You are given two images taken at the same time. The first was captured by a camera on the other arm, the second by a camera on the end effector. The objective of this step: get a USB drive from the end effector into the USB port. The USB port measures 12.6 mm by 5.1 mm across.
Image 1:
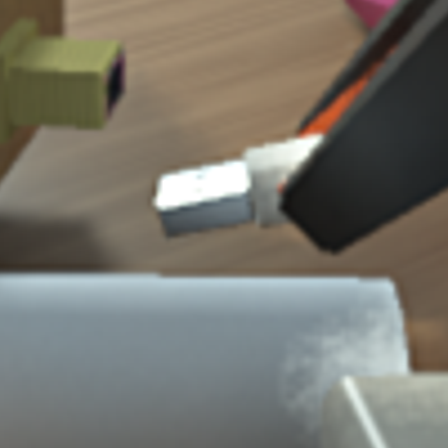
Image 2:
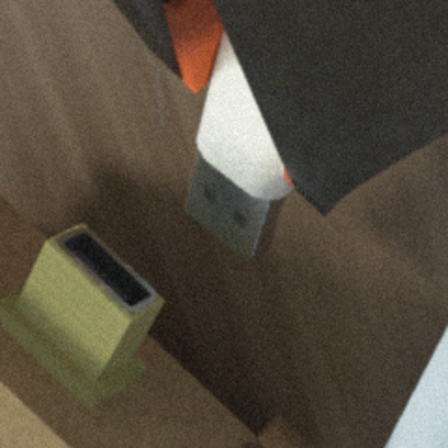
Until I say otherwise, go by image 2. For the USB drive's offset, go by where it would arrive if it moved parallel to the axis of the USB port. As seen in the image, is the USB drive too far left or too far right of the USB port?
Too far right

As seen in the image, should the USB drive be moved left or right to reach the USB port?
Left

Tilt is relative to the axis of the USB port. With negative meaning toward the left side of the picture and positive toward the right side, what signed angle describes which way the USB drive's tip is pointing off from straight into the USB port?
+11°

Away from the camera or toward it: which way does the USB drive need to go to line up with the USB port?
toward

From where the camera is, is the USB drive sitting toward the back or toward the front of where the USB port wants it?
back

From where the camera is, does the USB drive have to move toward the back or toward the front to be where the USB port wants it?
front

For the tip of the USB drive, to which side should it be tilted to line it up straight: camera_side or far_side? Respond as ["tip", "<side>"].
["tip", "camera_side"]
